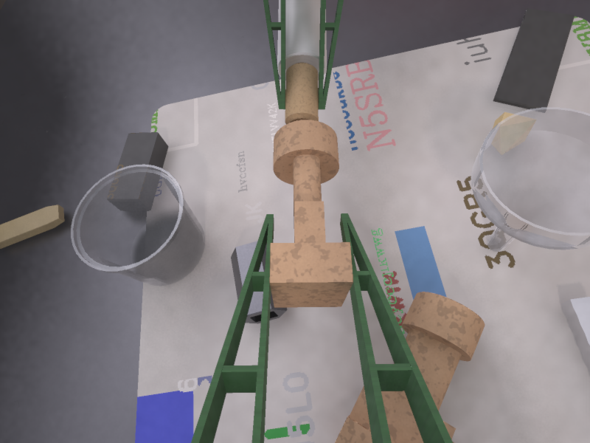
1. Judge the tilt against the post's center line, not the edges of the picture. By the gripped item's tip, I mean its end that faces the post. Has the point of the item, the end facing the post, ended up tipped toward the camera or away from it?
Away from it
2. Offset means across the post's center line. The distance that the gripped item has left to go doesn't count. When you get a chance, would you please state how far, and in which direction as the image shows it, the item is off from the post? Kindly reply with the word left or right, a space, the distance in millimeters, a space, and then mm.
right 1.5 mm
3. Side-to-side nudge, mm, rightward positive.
-1.5 mm
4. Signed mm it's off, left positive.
-1.5 mm
